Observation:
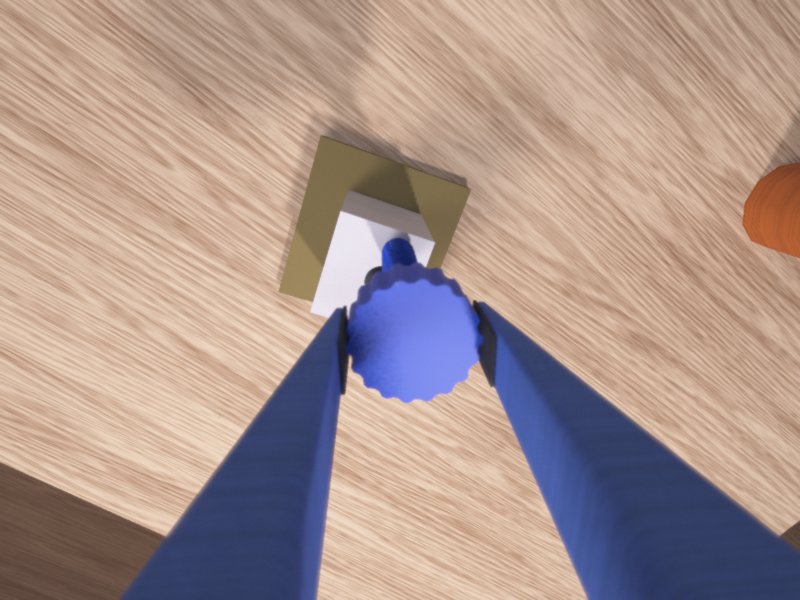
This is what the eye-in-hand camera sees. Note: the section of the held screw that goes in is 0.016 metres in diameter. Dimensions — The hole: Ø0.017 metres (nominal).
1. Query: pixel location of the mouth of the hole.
(381, 282)
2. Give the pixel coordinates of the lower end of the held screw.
(397, 253)
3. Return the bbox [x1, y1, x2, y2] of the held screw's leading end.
[382, 238, 412, 267]
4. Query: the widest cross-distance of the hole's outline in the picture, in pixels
34
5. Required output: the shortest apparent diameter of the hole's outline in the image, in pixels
32
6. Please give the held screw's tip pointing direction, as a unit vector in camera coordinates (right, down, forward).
[-0.05, -0.36, 0.93]
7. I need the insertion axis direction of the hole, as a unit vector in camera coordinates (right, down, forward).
[-0.05, -0.36, 0.93]
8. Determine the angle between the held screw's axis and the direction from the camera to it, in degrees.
15.6
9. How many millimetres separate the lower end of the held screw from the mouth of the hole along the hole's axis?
5.1 mm
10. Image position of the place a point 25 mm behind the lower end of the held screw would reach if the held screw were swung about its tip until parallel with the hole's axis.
(400, 269)
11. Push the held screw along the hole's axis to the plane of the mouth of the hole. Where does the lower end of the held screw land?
(397, 250)
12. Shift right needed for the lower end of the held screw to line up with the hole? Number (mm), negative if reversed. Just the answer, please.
-9.5
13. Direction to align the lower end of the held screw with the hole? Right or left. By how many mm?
9.5 mm left
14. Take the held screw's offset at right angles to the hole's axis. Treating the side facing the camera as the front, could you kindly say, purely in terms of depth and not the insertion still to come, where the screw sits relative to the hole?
In front of it
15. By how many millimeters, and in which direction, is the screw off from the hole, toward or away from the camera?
15.4 mm toward the camera
